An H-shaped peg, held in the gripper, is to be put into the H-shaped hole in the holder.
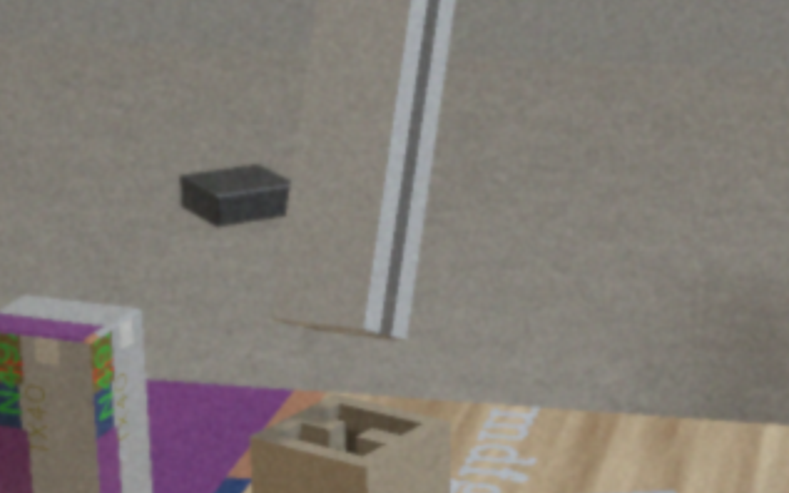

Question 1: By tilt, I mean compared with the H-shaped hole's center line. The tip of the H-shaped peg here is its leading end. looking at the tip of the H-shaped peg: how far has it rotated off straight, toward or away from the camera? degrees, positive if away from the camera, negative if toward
-22°

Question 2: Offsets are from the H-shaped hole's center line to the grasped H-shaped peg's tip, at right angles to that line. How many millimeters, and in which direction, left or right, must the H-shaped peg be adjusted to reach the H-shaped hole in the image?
1.2 mm, right

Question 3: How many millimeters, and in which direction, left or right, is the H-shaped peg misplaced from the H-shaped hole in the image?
1.2 mm, left

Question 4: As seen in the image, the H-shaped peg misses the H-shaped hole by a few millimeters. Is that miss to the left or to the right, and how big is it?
To the left, 1.2 mm

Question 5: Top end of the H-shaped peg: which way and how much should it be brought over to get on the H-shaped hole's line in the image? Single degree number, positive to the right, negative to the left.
-9°
